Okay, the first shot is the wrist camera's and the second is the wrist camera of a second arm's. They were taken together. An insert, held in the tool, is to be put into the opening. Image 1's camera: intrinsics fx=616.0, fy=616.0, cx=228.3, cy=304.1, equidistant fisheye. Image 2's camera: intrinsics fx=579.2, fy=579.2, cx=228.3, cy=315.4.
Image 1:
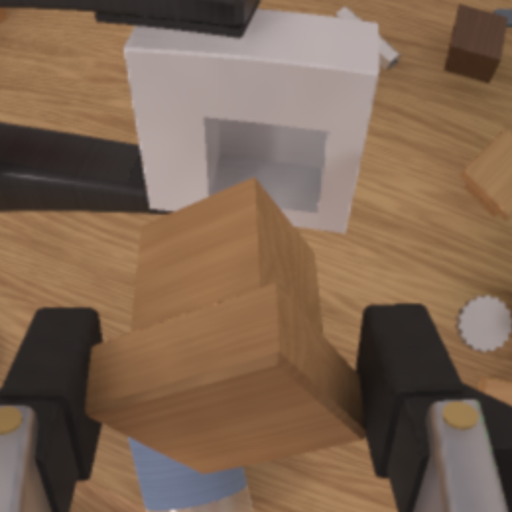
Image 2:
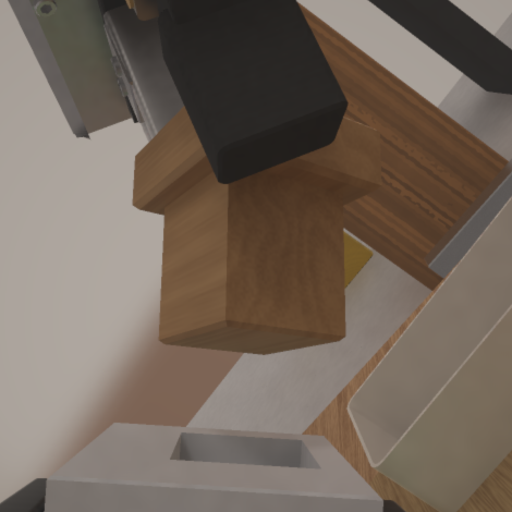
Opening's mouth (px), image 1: (264,167)
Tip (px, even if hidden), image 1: (230,236)
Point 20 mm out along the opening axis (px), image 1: (248,248)
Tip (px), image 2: (248,342)
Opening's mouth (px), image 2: (243,448)
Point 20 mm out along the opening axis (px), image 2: (250,332)
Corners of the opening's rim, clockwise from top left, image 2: (181,432), (301,440), (321,469), (169,459)
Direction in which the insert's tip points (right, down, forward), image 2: [-0.02, 0.98, -0.20]
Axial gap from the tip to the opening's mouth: 18.2 mm
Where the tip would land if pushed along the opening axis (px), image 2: (241,453)
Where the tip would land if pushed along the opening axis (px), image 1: (246,164)
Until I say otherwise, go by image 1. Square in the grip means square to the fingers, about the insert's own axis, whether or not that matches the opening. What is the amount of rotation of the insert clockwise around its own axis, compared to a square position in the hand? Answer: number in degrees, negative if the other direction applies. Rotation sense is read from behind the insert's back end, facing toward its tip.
-31
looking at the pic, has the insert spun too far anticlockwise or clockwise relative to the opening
anticlockwise
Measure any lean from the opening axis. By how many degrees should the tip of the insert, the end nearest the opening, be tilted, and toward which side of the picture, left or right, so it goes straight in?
10° to the right
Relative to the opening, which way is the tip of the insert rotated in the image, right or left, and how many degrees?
Left, 10 degrees
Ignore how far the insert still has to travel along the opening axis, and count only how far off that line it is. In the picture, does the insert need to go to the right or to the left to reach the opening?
It needs to go to the right.
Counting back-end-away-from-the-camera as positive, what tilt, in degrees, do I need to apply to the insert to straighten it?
4 degrees
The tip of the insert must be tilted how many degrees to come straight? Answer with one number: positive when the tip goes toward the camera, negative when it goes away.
+4°
